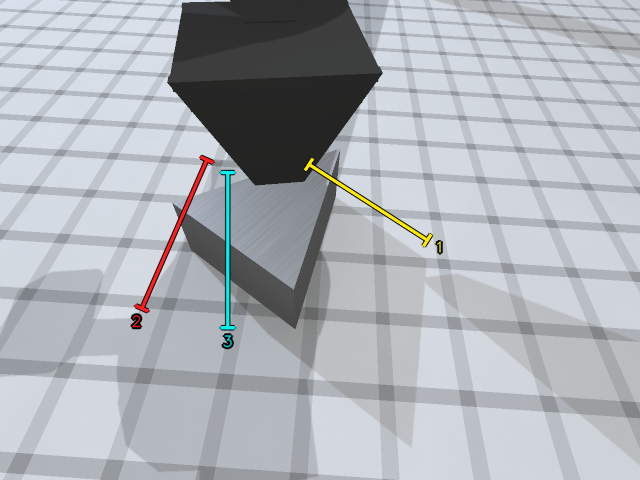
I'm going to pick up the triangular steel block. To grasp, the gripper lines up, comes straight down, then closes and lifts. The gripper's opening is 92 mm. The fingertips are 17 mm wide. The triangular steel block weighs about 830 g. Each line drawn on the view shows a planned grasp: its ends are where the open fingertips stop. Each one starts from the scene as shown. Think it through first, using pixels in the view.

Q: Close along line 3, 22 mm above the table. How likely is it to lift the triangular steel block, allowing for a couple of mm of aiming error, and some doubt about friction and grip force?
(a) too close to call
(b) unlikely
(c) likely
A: Open fingertips: [227, 172] and [227, 327]
Way in: clear.
The fingers overlap it by 15 mm from their tips.
They meet a corner or a slope.
That's too steep for friction to hold.
Answer: b

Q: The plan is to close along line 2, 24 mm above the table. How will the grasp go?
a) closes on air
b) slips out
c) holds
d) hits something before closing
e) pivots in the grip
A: Open fingertips: [141, 308] and [206, 159]
Way in: clear.
The fingers overlap it by 12 mm from their tips.
They meet a corner or a slope.
That's too steep for friction to hold.
Answer: b
